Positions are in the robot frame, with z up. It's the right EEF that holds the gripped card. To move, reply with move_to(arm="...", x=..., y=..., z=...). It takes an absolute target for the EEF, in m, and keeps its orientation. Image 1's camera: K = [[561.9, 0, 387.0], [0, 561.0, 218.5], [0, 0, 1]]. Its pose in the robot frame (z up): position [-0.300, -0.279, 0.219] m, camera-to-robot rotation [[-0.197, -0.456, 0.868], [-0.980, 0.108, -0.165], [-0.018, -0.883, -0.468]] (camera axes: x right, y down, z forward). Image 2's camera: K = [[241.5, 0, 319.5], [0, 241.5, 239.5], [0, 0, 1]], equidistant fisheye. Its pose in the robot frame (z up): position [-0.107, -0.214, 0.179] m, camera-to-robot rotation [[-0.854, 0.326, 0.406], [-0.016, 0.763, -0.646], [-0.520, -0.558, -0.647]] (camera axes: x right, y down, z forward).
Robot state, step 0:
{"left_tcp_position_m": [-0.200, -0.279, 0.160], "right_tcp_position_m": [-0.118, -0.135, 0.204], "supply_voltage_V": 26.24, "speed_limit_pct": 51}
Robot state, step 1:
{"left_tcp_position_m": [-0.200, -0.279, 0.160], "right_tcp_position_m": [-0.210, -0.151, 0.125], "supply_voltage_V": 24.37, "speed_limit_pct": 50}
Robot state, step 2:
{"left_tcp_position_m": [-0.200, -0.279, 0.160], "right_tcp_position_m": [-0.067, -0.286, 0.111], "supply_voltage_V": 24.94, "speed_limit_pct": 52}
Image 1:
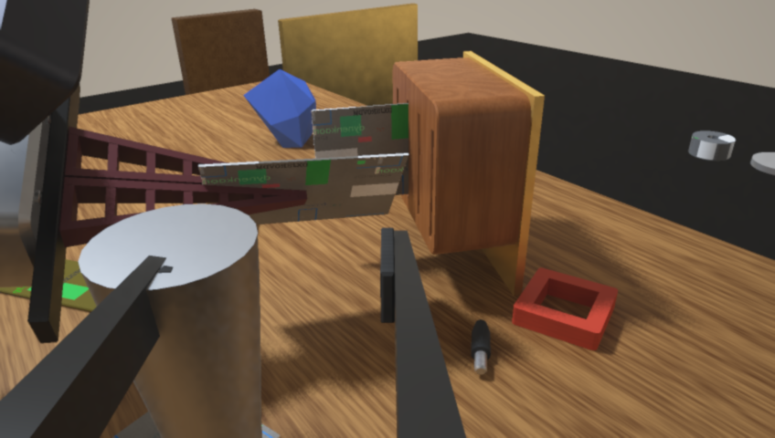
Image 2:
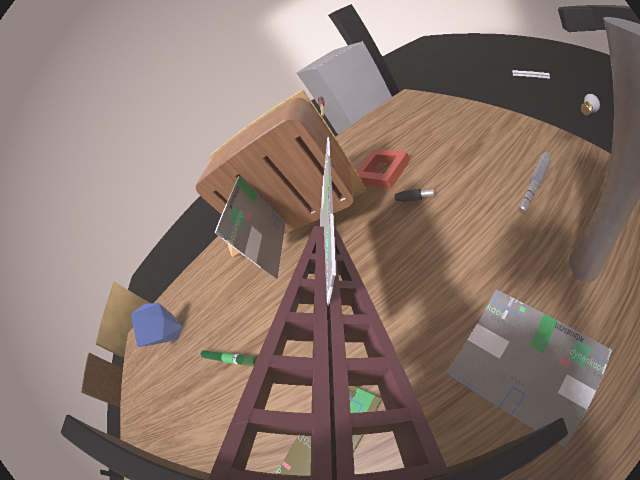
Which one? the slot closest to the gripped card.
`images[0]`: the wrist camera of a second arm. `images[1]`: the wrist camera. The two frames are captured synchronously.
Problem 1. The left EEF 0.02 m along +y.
move_to(arm="left", x=-0.200, y=-0.259, z=0.160)

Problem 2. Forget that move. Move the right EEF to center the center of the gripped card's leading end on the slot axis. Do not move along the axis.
move_to(arm="right", x=-0.063, y=-0.286, z=0.107)
